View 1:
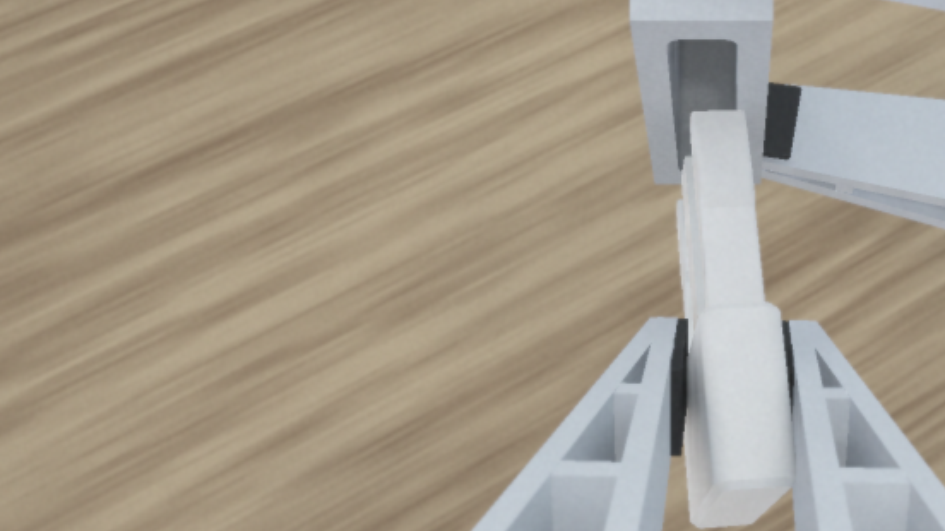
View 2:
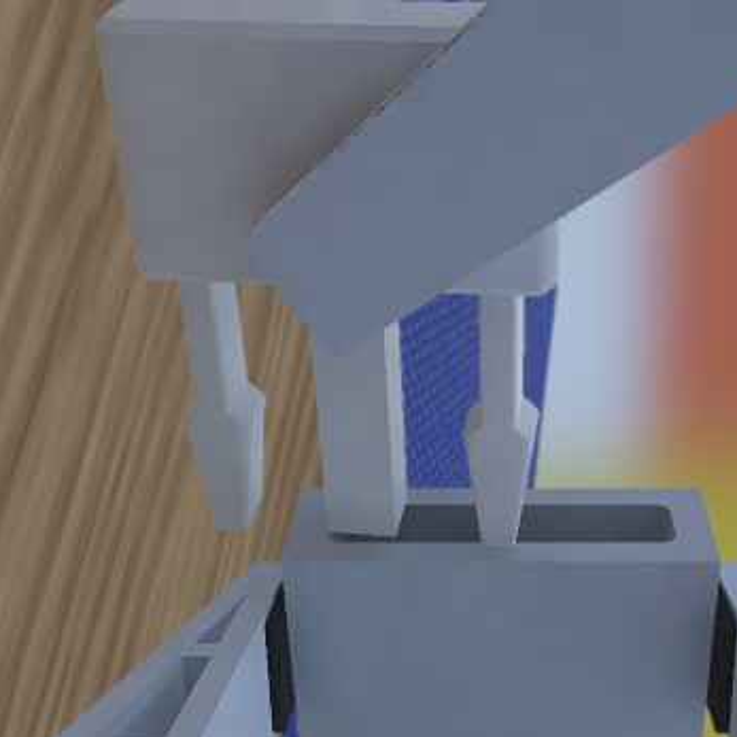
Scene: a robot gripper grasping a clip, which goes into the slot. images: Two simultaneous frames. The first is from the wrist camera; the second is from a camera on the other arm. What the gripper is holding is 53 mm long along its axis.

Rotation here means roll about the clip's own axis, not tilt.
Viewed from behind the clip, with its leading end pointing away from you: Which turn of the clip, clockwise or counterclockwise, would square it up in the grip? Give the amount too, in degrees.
6° counterclockwise
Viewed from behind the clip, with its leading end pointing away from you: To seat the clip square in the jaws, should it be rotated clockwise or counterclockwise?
Counterclockwise
